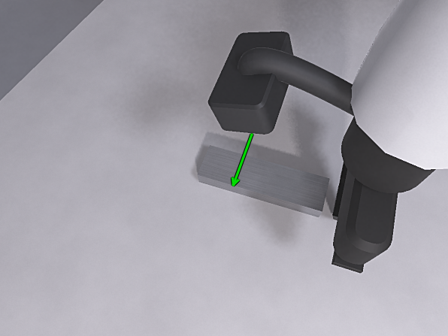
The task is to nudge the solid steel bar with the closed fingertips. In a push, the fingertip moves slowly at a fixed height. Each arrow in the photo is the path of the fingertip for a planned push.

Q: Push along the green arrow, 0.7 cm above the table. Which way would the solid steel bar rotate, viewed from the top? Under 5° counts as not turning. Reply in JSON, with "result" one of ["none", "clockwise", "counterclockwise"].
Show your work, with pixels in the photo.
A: The push goes from [251, 134] to [233, 184].
In the photo, it goes mostly down.
The center of mass is at [262, 180].
The push's line passes left of the center of mass.
Pushing down, left of the center of mass, turns it counterclockwise.
Answer: {"result": "counterclockwise"}
